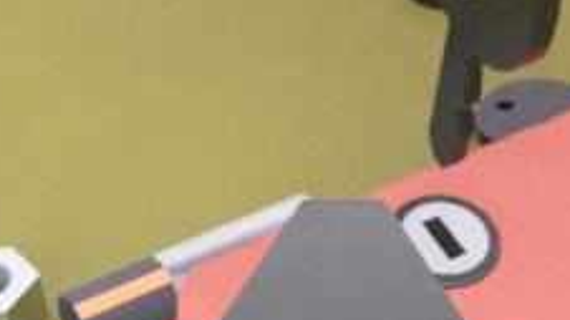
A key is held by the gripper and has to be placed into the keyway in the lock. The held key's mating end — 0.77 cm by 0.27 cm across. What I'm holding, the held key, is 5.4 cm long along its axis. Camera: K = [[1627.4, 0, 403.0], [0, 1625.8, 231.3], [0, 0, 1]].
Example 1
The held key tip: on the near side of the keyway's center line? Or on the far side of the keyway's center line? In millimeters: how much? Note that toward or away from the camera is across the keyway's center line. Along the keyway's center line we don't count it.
1.3 mm to the far side

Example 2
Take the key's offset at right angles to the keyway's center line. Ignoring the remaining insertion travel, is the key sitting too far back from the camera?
Yes.

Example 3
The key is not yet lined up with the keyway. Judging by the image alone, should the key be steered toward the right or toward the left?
Toward the right

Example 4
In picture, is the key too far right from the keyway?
No

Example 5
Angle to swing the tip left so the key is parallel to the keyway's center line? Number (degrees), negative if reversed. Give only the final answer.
0

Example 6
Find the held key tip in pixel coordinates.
x=446, y=161

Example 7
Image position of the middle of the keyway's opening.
x=444, y=237

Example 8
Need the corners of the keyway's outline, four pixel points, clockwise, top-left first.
x=420, y=222, x=438, y=215, x=467, y=253, x=450, y=261

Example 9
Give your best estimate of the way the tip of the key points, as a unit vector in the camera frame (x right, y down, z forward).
[-0.11, 0.60, 0.79]

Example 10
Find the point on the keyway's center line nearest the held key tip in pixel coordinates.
x=459, y=171

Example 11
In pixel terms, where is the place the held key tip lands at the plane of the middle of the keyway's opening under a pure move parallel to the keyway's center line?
x=431, y=228

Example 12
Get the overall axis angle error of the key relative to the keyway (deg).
1
